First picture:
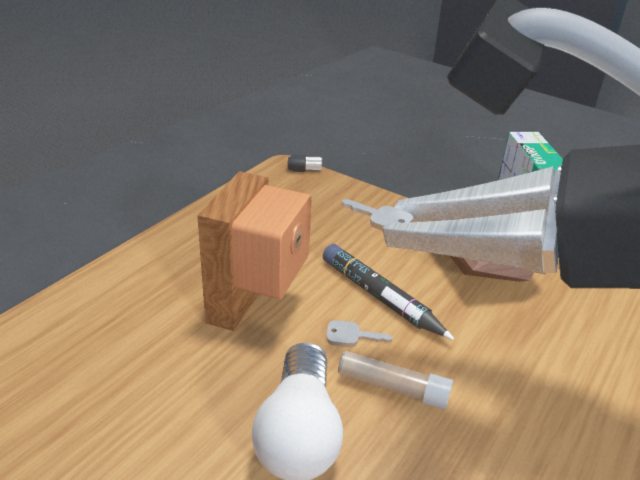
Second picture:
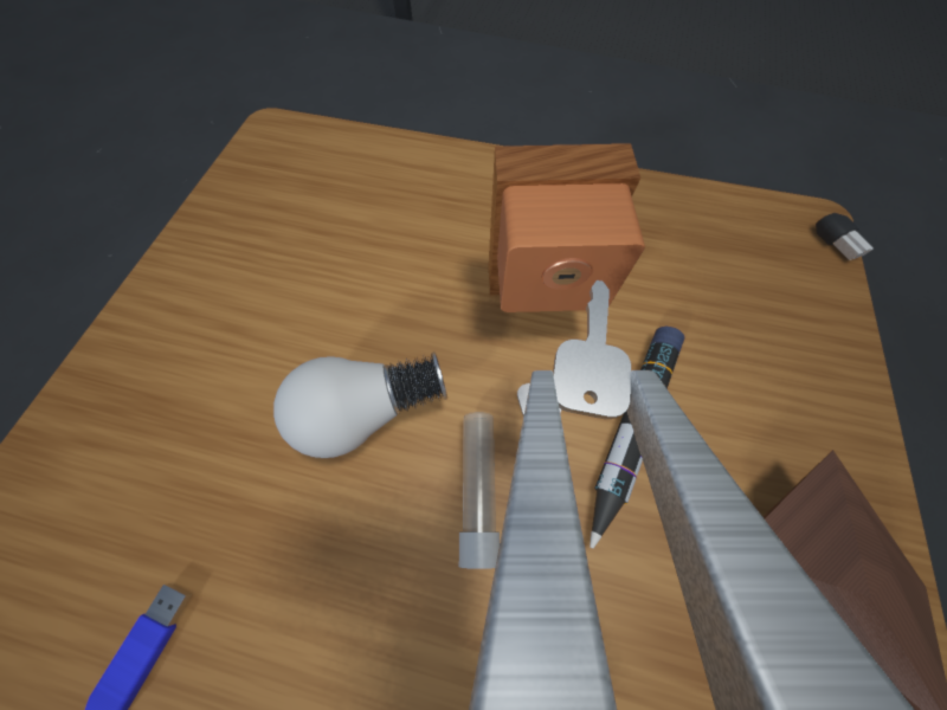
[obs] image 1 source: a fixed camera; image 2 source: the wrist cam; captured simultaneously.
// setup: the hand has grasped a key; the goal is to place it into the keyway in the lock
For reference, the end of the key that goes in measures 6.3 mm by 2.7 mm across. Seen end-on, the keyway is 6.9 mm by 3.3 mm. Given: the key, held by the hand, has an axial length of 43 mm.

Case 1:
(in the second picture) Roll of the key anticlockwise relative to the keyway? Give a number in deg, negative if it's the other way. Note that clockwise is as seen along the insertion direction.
0

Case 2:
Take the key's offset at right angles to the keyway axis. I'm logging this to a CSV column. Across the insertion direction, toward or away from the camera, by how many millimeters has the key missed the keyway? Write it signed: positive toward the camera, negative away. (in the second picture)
32.5

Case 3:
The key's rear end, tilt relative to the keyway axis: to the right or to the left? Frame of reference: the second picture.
Left
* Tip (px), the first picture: [342, 202]
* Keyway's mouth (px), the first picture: [298, 238]
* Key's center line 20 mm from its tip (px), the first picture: [371, 212]
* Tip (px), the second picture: [598, 283]
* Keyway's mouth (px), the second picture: [566, 276]
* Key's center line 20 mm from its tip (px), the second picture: [593, 338]
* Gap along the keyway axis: 27.0 mm
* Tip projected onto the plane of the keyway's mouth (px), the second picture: [585, 218]
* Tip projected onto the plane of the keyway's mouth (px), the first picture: [299, 193]
